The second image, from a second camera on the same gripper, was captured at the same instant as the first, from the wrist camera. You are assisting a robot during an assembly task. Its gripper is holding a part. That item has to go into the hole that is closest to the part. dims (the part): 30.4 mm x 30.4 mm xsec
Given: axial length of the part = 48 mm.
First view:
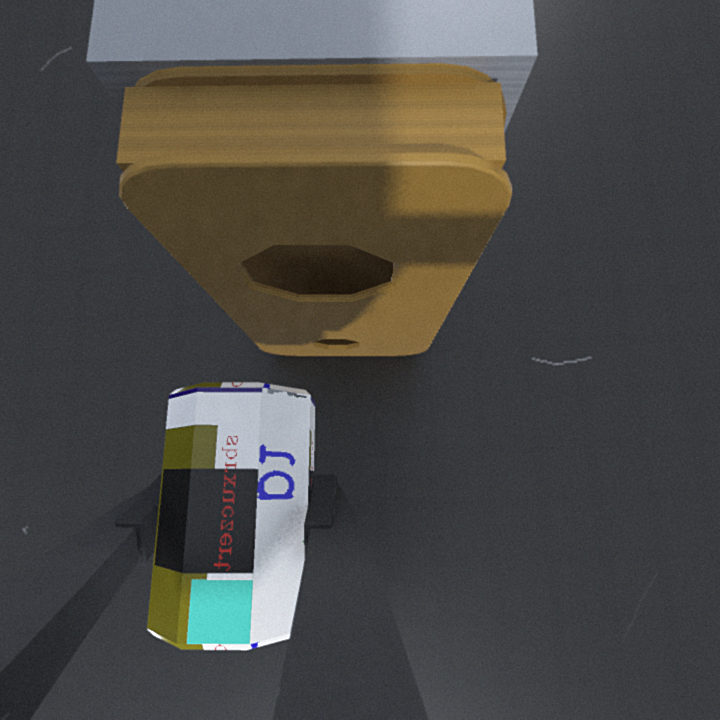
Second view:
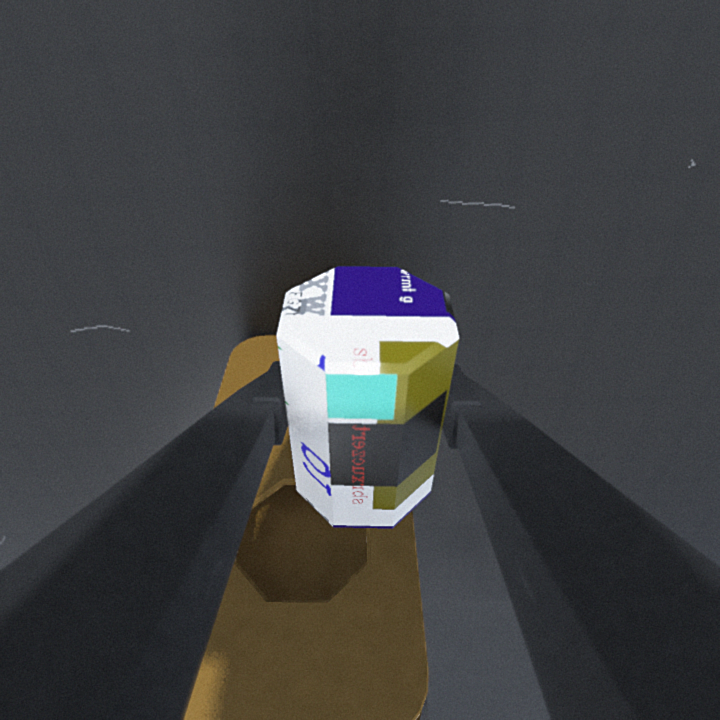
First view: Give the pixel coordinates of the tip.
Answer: (246,394)
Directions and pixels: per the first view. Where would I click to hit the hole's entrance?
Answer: (319,277)
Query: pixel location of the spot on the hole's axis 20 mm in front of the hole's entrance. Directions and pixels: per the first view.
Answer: (317,359)
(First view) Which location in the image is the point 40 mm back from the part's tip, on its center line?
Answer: (235,584)
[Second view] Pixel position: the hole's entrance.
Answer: (303,534)
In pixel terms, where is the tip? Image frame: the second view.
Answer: (363,471)
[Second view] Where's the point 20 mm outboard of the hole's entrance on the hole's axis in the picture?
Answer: (298,490)
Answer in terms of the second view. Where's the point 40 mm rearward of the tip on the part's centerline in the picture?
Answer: (366,343)
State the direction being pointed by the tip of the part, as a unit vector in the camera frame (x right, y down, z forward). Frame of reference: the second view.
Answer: [0.00, 0.75, 0.66]
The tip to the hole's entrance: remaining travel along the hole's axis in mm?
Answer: 28.1 mm
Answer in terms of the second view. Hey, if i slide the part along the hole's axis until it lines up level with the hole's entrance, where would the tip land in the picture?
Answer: (361,535)
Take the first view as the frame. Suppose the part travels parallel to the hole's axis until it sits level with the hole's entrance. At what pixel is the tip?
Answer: (252,277)
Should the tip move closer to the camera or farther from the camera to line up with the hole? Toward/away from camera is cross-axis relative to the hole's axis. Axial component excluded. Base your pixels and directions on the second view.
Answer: Farther
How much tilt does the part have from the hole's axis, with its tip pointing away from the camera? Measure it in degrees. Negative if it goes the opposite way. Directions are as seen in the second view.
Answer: 2
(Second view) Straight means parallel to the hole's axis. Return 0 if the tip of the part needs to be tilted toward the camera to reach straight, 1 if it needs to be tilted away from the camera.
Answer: 0
